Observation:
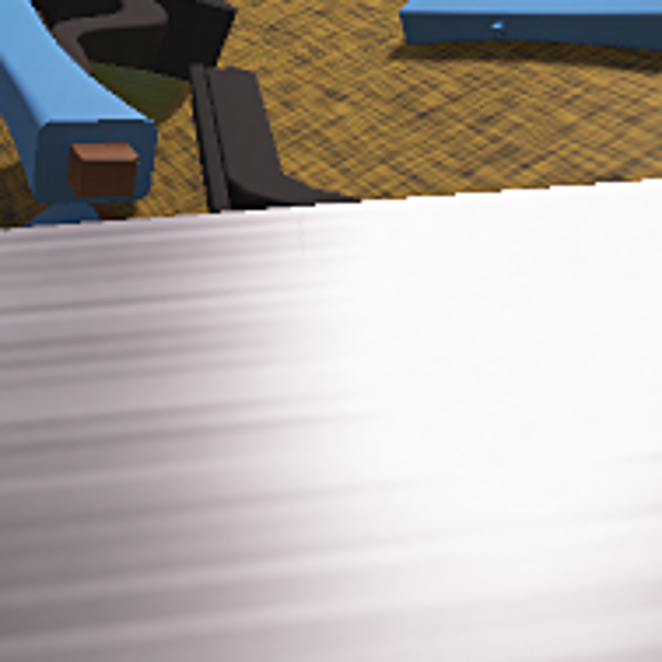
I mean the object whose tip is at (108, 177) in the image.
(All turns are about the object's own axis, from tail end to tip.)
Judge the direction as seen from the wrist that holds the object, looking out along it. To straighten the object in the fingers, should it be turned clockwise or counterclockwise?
Counterclockwise

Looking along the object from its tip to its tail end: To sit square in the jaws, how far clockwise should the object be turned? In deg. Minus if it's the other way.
12

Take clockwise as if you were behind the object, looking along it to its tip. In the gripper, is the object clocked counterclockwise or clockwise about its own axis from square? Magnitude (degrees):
Clockwise, 12°

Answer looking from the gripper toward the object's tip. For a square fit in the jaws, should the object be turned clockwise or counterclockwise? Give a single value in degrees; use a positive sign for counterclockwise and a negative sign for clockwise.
12
